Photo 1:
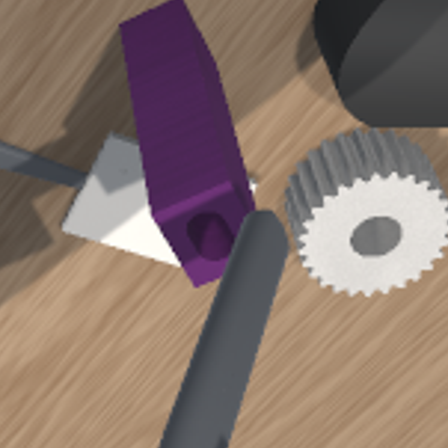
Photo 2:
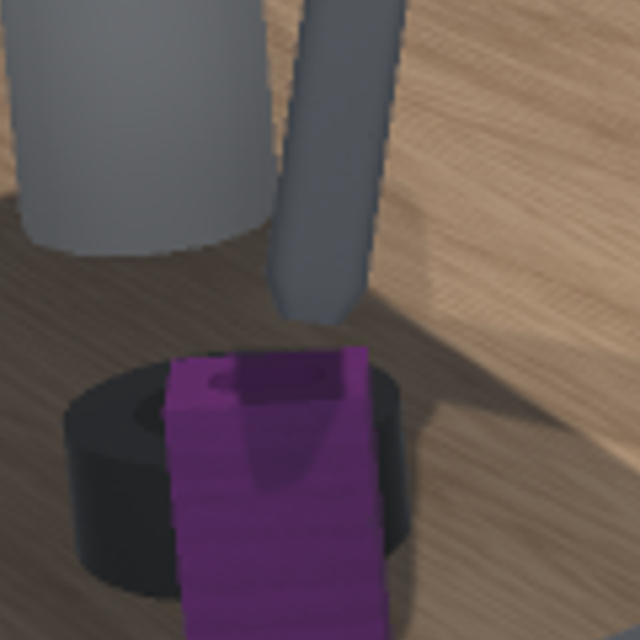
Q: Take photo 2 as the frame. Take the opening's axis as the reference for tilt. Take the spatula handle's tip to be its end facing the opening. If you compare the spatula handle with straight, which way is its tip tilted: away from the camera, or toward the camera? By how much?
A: Toward the camera, 17 degrees

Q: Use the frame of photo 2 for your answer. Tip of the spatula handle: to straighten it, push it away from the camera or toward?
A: Away

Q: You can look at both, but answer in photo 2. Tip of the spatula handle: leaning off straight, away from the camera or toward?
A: Toward

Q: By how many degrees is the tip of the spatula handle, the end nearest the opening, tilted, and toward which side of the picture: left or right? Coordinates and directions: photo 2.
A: 13° to the left

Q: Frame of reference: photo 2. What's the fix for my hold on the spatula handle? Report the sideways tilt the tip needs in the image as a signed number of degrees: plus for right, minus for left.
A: 13°

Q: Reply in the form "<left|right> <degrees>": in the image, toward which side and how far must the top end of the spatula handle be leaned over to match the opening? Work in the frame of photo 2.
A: left 13

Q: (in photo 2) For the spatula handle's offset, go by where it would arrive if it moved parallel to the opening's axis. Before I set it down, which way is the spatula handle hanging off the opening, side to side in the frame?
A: Right

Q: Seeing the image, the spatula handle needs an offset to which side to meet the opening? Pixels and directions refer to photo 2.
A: The left

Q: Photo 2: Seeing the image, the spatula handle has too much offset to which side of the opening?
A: The right

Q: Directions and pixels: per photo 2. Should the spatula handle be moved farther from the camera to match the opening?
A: Yes
